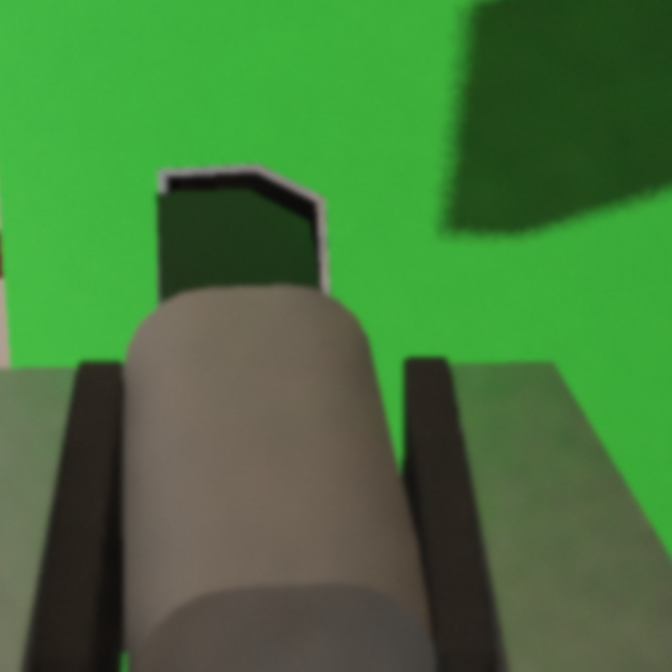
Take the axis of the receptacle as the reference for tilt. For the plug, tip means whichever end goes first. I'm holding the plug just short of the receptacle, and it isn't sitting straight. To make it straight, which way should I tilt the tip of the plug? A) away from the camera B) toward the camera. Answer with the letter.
A
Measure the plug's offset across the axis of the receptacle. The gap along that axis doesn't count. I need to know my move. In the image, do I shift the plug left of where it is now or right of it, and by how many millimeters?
Right of it, 1 mm
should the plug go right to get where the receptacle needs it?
yes
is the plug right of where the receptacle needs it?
no
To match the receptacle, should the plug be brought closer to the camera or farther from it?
Farther
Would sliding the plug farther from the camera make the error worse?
No
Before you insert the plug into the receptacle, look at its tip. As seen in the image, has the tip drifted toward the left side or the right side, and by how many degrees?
The left side, 4 degrees
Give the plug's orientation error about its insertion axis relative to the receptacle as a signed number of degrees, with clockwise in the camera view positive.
3°
